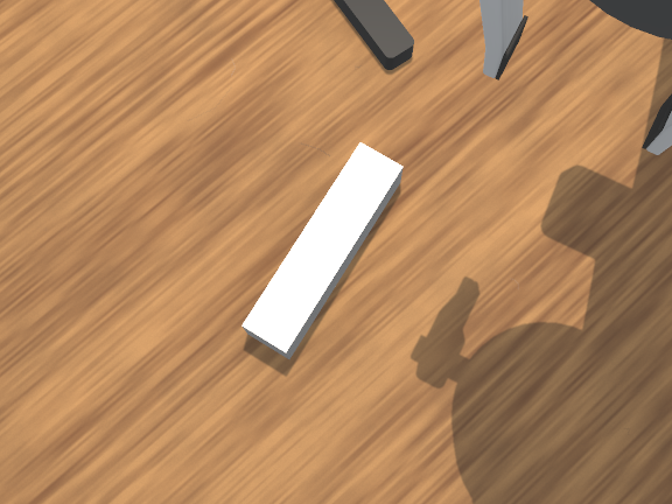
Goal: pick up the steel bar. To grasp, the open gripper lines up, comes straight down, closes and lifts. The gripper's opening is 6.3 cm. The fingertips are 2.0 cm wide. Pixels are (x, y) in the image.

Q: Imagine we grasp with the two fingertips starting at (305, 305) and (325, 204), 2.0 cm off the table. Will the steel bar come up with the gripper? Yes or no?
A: No
